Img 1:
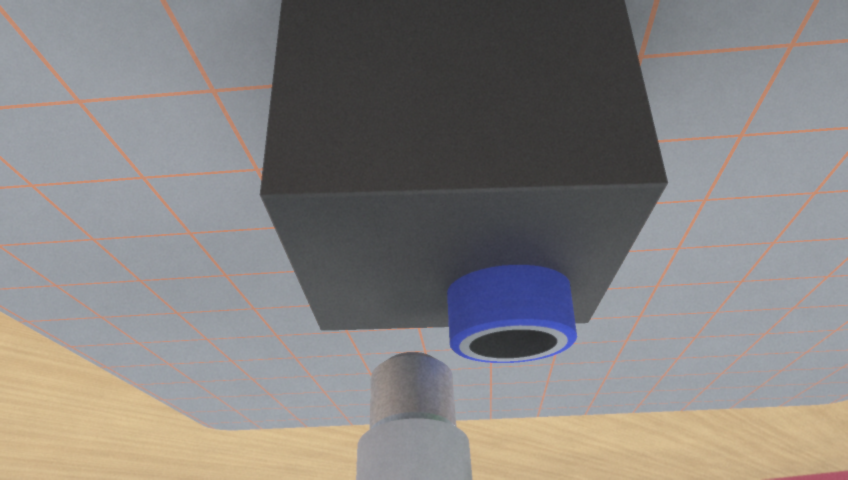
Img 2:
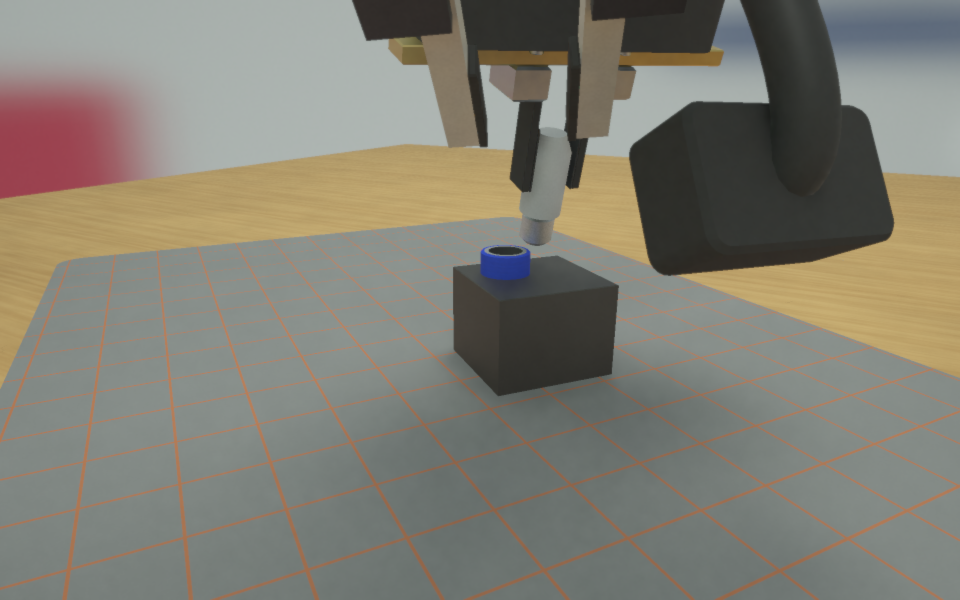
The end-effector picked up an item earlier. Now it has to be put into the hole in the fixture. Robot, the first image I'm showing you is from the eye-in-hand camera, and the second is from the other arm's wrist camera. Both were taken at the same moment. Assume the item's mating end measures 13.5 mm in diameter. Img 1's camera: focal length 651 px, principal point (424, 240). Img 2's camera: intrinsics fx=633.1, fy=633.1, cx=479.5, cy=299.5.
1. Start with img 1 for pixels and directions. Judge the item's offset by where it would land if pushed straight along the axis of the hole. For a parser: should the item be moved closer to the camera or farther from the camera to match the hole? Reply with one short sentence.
It should be moved closer to the camera.
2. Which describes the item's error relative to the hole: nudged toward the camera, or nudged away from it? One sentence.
It's nudged away from the camera.
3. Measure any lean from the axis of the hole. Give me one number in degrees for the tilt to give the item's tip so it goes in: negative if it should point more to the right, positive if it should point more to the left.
-2°
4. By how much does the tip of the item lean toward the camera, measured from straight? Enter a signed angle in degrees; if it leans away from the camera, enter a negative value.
-16°
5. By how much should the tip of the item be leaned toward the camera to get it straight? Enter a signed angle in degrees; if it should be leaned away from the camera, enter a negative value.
16°
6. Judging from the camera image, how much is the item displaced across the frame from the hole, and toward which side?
17 mm toward the left
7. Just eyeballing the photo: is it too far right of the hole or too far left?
It's too far left.
